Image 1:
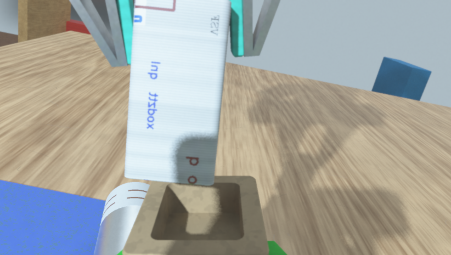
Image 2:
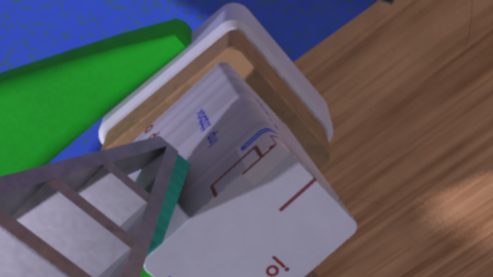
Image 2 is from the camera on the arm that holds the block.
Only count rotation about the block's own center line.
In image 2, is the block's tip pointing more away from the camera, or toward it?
Away
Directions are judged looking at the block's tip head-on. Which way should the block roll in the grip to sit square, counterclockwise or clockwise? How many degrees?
3° clockwise
